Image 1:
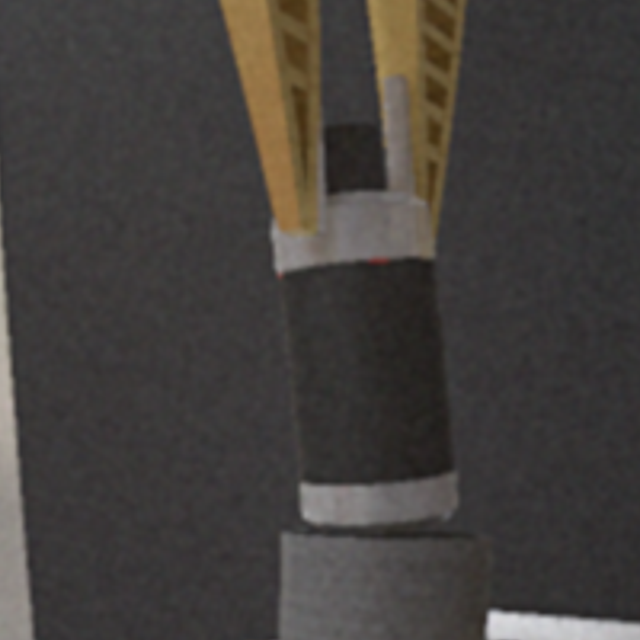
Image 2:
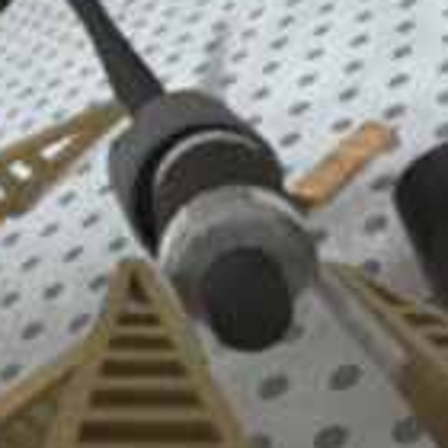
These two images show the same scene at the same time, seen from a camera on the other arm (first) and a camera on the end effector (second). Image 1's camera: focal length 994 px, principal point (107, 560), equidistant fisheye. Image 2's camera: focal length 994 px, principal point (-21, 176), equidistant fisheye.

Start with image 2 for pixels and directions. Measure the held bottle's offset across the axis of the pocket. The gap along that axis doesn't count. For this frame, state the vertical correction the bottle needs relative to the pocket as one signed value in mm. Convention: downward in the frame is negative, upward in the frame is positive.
-1.9 mm

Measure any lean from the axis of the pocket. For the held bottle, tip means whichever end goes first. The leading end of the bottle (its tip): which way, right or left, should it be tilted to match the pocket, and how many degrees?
Left, 9°

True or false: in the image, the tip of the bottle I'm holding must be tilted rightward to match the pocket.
False

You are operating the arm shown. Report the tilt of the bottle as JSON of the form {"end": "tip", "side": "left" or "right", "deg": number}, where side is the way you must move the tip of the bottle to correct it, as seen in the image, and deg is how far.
{"end": "tip", "side": "left", "deg": 9}

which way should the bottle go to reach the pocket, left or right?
left

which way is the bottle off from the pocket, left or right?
right
